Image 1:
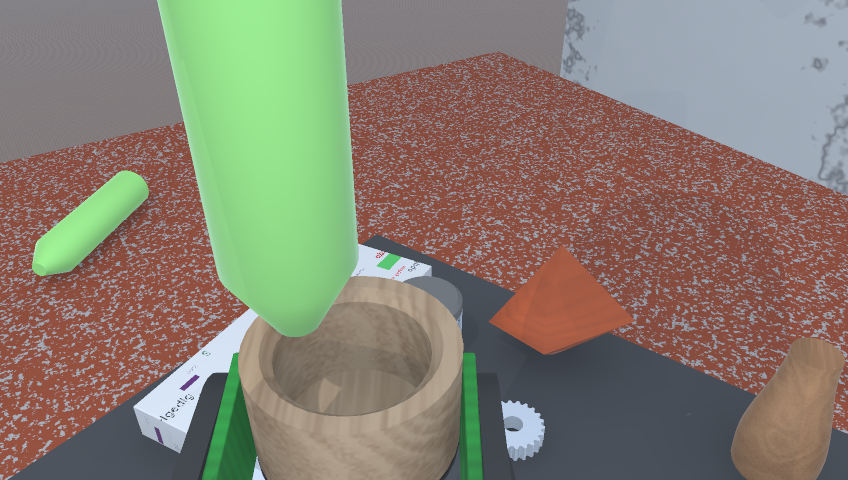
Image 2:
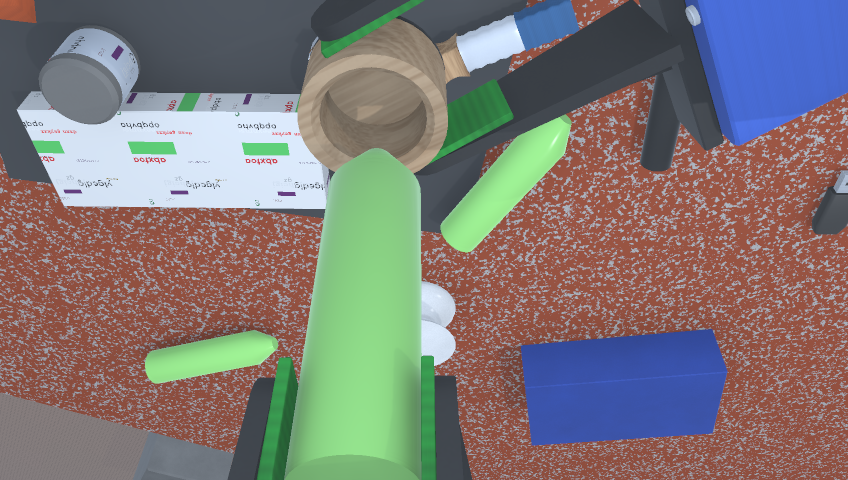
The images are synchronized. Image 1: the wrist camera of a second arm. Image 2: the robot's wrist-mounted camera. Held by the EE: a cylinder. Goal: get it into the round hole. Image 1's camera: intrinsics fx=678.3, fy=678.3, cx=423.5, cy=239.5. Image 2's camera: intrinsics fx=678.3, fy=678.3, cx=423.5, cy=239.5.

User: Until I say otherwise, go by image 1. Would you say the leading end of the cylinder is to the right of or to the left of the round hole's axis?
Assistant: left
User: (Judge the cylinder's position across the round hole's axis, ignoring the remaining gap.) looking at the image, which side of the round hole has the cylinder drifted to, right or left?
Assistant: left
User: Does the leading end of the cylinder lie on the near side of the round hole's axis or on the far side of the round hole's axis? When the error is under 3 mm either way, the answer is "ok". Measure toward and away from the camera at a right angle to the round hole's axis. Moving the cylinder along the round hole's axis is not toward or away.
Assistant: far side
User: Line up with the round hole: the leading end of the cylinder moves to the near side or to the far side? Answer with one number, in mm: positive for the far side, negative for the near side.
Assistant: -6.4
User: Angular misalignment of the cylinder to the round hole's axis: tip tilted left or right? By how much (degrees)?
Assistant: 0 degrees
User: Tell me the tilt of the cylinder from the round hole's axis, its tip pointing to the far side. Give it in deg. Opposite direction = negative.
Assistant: 0
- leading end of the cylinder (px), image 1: (297, 321)
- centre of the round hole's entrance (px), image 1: (352, 344)
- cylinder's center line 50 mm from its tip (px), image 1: (258, 42)
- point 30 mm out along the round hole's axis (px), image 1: (339, 195)
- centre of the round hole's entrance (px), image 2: (373, 123)
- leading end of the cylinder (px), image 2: (377, 160)
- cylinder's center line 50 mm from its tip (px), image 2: (366, 301)
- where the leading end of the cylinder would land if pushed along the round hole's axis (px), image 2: (377, 157)
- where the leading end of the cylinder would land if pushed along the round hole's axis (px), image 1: (298, 326)
